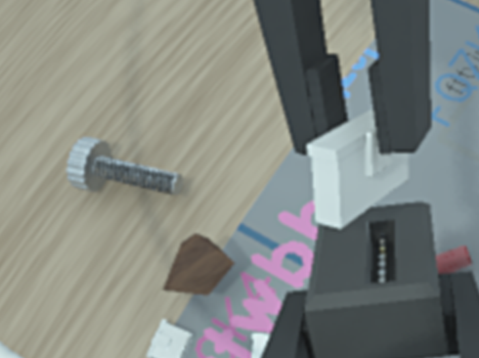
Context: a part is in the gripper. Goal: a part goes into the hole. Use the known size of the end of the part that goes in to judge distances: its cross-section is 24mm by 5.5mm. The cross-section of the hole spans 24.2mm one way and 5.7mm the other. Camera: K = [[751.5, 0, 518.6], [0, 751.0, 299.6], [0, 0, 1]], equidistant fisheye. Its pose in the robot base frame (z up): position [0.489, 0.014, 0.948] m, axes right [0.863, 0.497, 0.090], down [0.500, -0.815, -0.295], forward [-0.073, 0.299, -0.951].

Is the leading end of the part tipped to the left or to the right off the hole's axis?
Left
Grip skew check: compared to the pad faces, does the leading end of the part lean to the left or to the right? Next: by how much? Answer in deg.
6.9° left
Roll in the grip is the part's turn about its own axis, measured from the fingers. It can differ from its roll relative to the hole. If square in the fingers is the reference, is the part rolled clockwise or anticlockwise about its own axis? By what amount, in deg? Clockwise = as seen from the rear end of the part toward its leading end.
14.6° clockwise
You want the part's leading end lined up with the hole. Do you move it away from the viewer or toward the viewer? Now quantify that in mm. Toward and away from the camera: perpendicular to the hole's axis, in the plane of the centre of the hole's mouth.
1 mm toward
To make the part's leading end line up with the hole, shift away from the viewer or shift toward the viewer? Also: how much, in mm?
1 mm toward
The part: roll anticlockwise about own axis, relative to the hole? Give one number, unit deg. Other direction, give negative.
-31.1
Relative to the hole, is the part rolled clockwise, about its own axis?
Yes
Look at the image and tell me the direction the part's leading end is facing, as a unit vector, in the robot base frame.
[0.31, -0.55, -0.78]
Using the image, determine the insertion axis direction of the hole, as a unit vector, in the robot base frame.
[0.40, -0.49, -0.78]
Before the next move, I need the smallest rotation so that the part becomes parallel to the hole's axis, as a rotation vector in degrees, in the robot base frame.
[3, -4, 4]
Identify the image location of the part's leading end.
(364, 200)
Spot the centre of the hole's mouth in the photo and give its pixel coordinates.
(380, 249)
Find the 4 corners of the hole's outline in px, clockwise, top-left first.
(367, 222), (394, 219), (396, 280), (365, 284)
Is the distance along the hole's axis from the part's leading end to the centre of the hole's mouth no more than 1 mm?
No
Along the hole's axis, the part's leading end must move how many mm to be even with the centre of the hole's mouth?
11 mm
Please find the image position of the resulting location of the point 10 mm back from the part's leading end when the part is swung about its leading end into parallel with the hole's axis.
(357, 151)
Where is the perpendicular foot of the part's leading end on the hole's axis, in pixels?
(373, 200)
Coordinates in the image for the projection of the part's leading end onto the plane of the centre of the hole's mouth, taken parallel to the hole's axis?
(371, 249)
